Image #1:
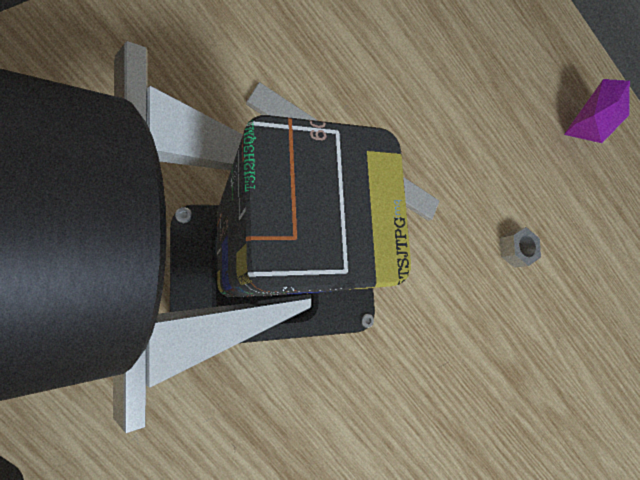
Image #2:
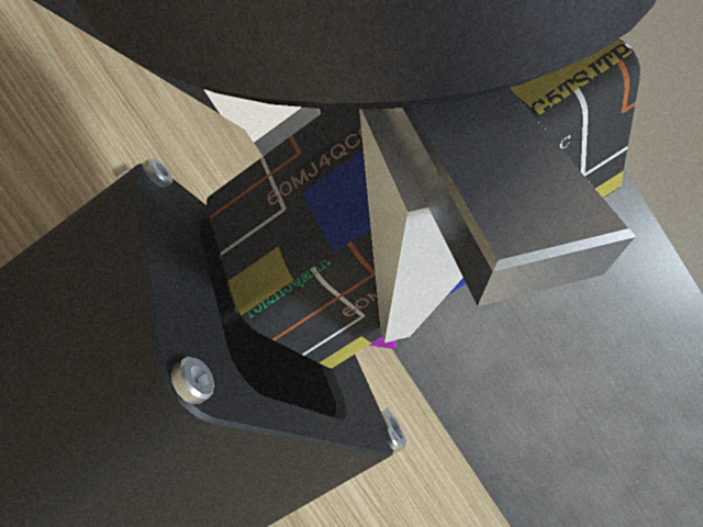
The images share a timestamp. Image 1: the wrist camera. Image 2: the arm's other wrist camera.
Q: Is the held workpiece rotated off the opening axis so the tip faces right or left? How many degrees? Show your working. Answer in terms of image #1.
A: Tip at (264, 248)
50 mm back along its center line: (293, 228)
If it were straight, that would be at (294, 229)
The difference has a component of 1.0 px left
At about 2.83 px/mm, that's 1.0 / 2.83 = 0.4 mm
Its rear end leans asin(0.4 / 50) = 0° that way
=> 0°
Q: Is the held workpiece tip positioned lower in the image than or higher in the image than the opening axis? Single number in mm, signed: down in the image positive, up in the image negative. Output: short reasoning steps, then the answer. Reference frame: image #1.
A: Tip at (264, 248), opening at (266, 270)
Gap along the axis ≈ 1.6 mm
Pushed straight in, it lands at (264, 249)
Its miss has a component of 21.1 px up in the image
Scale that way ≈ 2.13 px/mm
Offset = 21.1 / 2.13 = 9.9 mm
=> -9.9
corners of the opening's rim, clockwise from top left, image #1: (215, 221), (311, 223), (315, 316), (216, 324)
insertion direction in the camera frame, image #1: [-0.34, 0.15, 0.93]
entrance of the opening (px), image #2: (278, 320)
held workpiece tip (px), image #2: (270, 286)
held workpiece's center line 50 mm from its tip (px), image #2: (429, 178)
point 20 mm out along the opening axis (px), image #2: (342, 278)
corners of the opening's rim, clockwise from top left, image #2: (200, 214), (297, 287), (348, 416), (241, 380)
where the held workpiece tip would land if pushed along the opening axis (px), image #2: (266, 289)
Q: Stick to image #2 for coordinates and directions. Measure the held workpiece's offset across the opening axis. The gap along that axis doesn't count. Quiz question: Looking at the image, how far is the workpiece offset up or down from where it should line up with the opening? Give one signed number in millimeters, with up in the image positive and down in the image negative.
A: +8.5 mm
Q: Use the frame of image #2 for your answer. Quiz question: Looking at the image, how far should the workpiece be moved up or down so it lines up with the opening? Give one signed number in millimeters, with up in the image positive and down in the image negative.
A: -8.5 mm
